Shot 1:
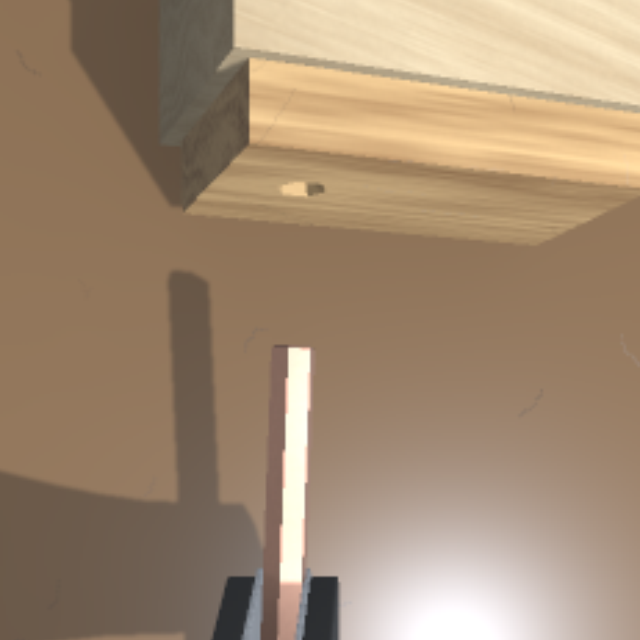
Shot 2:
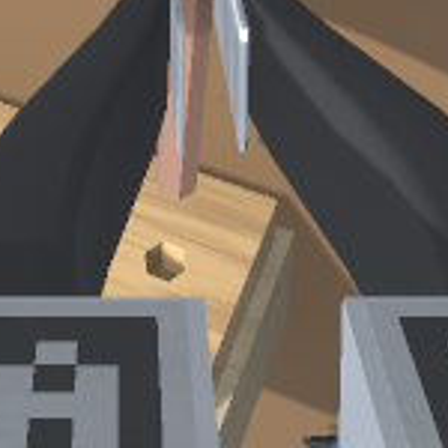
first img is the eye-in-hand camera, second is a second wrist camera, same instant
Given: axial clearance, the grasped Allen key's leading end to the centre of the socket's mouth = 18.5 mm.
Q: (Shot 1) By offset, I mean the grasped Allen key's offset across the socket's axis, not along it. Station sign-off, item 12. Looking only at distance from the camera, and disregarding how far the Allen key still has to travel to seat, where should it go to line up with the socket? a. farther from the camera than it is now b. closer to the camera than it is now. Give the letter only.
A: a
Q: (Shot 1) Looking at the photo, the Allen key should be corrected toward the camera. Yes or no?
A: No
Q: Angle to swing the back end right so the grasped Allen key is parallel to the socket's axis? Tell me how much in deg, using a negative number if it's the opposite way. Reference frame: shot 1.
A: 3
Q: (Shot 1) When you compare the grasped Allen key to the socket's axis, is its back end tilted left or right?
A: left
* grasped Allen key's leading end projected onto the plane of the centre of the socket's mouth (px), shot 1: [290, 185]
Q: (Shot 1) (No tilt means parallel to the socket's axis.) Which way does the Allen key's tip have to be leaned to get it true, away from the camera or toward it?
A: Away
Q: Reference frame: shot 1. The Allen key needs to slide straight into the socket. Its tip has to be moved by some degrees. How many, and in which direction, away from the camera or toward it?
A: 7 degrees, away from the camera.
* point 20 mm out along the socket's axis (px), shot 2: [164, 166]
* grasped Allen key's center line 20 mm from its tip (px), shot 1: [286, 524]
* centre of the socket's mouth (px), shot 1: [302, 189]
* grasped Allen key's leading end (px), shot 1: [293, 346]
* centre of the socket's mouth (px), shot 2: [165, 261]
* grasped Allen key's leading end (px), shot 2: [175, 185]
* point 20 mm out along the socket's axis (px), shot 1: [305, 361]
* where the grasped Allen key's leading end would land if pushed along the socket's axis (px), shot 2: [175, 273]
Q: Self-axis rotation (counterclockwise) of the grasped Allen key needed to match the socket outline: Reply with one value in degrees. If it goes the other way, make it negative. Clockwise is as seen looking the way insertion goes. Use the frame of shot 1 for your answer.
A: -1
